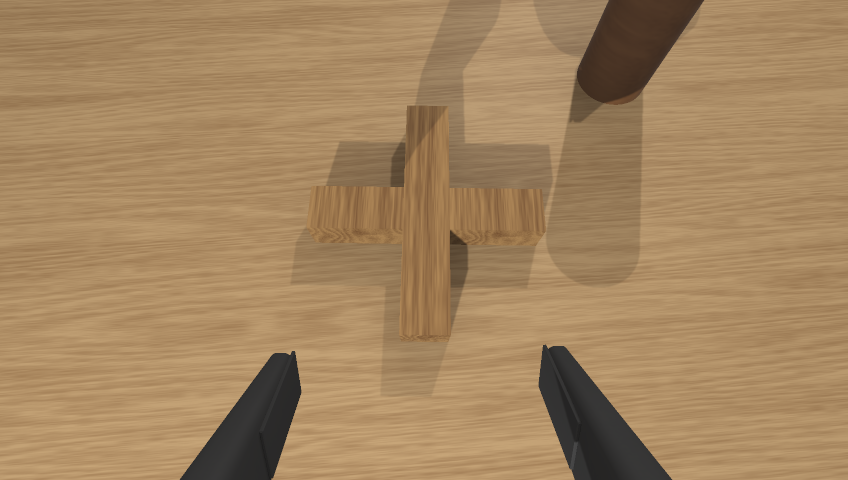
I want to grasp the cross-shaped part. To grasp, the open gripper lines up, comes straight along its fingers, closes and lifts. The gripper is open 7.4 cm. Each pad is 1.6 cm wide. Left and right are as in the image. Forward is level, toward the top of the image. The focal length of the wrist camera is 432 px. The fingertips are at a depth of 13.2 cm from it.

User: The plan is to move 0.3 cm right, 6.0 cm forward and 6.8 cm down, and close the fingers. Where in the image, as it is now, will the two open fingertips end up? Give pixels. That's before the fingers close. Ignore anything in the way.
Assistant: (353, 259) and (500, 256)

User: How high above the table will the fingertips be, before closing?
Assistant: 1.6 cm

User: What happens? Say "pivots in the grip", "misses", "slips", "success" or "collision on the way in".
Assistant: success
